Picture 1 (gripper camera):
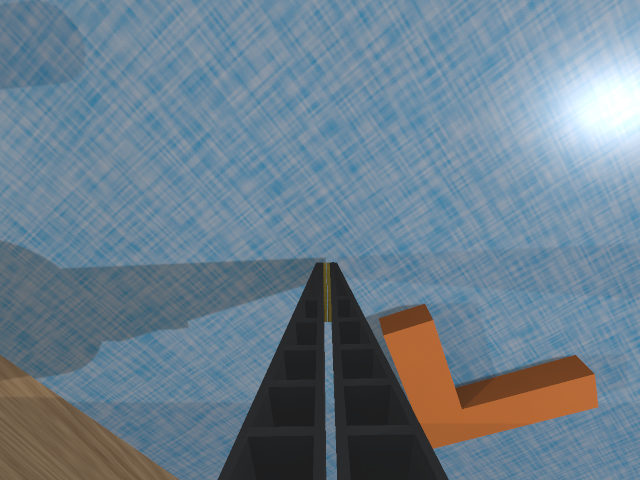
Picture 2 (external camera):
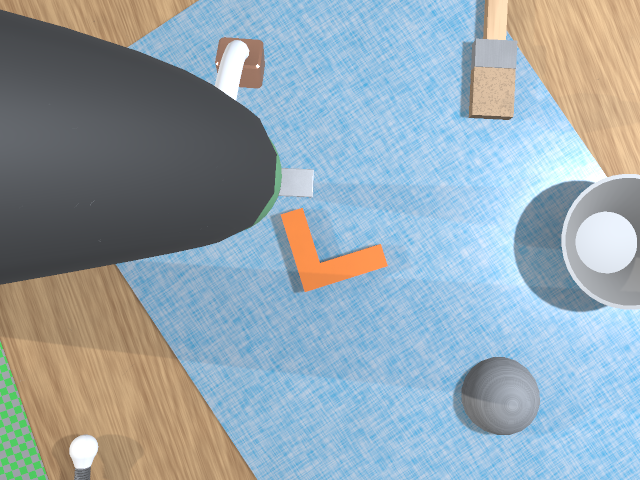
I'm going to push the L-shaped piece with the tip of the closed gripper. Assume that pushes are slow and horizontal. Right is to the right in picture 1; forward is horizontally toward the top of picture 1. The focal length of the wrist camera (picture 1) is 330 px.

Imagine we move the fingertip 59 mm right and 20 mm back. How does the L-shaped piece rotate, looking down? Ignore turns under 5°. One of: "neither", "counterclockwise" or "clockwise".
clockwise
